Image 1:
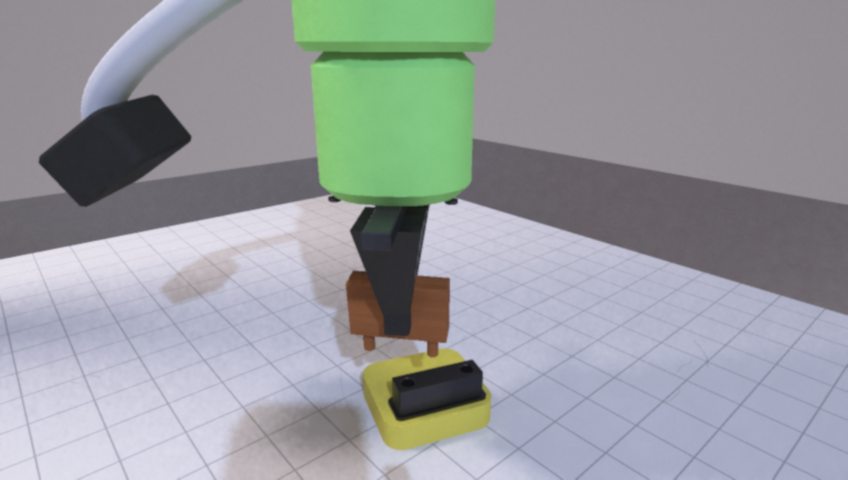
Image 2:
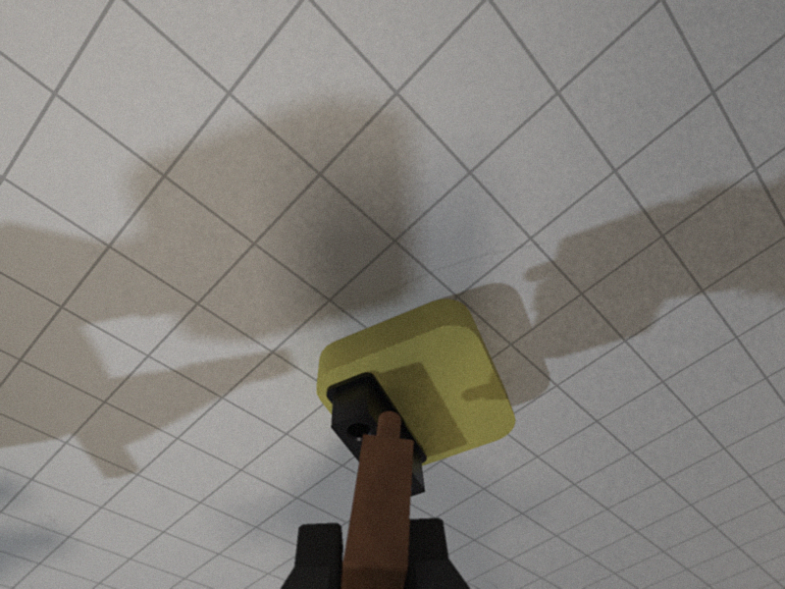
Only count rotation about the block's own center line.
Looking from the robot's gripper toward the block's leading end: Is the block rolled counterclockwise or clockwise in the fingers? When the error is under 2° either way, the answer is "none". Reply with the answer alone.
Clockwise
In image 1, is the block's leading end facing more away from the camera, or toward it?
Away
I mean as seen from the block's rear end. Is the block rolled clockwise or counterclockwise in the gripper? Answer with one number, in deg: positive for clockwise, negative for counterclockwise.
5
